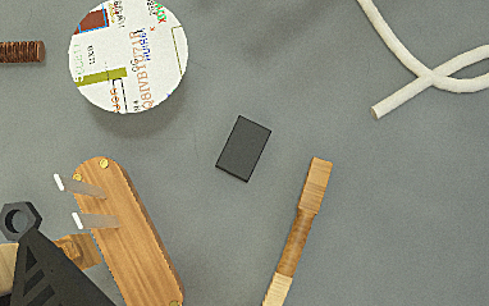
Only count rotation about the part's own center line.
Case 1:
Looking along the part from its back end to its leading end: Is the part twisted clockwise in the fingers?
yes

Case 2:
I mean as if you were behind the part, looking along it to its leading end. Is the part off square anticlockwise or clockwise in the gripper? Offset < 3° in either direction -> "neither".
clockwise
